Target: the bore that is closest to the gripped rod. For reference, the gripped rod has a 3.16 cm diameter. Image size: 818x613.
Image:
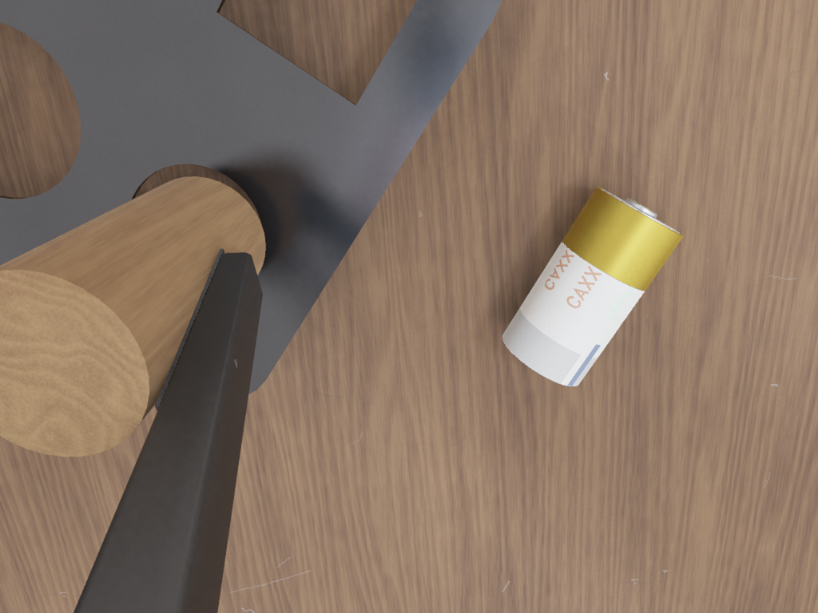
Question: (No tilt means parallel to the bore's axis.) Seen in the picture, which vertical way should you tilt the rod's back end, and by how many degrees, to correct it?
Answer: Up, 3°
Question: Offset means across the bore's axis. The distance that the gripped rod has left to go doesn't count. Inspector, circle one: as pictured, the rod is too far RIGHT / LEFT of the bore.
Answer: Right
